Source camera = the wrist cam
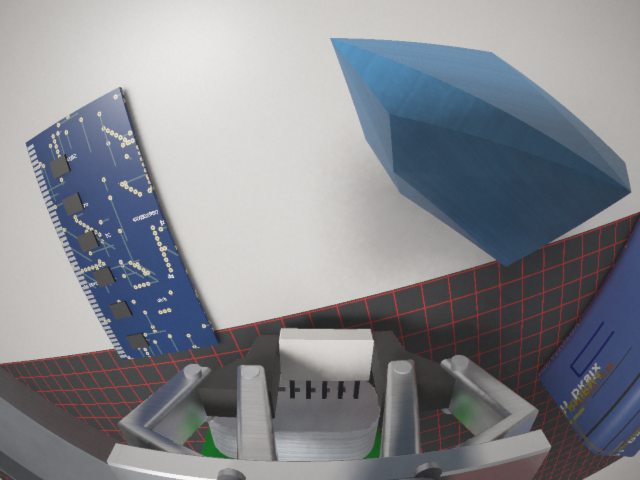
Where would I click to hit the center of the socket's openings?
x=312, y=389
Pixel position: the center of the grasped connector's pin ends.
x=324, y=397
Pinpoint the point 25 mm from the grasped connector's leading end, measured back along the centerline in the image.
x=326, y=335
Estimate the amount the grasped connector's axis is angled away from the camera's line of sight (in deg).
45 degrees
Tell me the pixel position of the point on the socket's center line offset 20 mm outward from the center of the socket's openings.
x=312, y=343
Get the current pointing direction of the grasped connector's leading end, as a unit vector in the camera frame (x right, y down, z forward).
[-0.02, 0.94, 0.33]
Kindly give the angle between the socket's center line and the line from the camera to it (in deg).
46 degrees
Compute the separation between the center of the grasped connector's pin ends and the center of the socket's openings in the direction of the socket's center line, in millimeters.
1.9 mm
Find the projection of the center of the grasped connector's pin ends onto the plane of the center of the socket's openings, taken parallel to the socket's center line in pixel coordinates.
x=324, y=401
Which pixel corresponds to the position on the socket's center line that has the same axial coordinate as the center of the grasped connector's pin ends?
x=312, y=385
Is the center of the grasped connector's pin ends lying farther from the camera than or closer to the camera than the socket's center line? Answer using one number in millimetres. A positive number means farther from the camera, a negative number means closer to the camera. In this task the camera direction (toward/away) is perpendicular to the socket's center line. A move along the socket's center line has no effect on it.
-5.7
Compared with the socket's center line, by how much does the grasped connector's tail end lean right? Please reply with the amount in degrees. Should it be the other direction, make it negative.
0
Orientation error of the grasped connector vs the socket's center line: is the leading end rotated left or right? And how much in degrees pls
0 degrees
